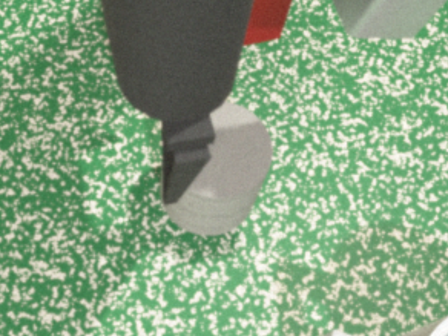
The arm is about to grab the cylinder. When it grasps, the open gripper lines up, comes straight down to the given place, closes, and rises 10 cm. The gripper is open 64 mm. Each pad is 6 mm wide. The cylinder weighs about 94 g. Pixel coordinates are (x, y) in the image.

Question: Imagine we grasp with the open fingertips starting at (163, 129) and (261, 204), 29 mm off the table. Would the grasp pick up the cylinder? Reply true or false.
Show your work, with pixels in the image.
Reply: Way in: clear.
The fingers overlap it by 20 mm from their tips.
Width at the pads: 51 mm
Once gripped, the pads press on it head-on.
Weight: about 94 g
Center of mass: (212, 171), 0 mm horizontally from the middle of where it's gripped
The pads can hold that.
Answer: true
